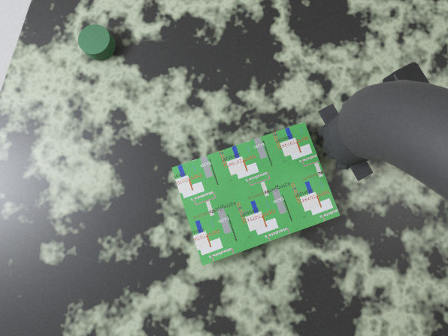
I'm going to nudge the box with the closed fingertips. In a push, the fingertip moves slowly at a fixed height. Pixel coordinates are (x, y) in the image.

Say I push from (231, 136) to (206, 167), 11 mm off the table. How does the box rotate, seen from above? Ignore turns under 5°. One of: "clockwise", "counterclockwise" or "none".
counterclockwise
